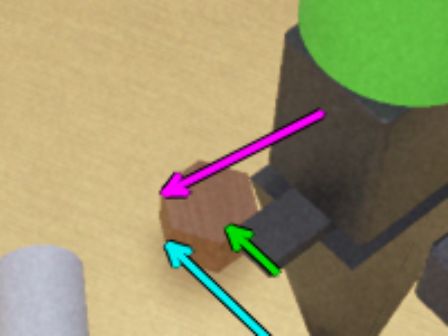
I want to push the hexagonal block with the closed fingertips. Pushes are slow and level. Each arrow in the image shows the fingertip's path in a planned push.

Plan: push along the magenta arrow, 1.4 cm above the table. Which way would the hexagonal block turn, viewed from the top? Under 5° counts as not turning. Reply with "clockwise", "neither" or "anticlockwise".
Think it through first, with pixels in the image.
The push goes from (320, 113) to (166, 192).
In the image, it goes mostly left.
The center of mass is at (208, 216). Projected to the push's height, it's at (209, 208).
The push's line passes above the center of mass.
Pushing left, above the center of mass, turns it counterclockwise.
Answer: anticlockwise
